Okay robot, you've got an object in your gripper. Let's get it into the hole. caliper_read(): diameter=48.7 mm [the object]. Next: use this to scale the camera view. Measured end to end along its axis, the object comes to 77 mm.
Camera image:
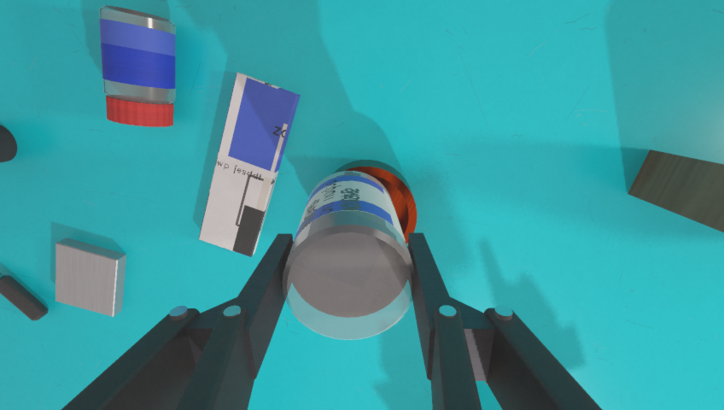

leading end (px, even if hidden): (350, 211)
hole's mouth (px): (365, 217)
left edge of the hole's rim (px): (322, 208)
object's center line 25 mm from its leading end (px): (349, 229)
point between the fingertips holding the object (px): (350, 252)
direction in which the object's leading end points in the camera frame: [-0.03, -0.34, 0.94]
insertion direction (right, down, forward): [0.05, -0.30, 0.95]
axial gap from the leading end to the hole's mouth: 4 mm
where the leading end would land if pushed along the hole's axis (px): (350, 209)
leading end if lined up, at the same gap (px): (364, 219)
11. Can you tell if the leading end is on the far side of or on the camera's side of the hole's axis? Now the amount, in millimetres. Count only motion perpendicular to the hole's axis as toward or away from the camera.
3 mm to the camera's side
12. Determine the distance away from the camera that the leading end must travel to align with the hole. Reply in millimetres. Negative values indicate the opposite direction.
3
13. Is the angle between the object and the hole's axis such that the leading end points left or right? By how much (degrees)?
5.2 degrees left
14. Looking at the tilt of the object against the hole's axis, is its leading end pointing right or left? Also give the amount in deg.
5.2 degrees left
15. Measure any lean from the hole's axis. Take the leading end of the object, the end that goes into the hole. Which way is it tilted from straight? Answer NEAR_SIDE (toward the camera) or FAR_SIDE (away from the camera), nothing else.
NEAR_SIDE
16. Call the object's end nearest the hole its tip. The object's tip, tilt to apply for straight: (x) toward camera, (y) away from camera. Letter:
y
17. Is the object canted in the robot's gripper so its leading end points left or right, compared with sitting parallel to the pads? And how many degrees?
3.1 degrees left
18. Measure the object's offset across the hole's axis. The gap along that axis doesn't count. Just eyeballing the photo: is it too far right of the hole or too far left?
It's too far left.
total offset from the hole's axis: 10 mm
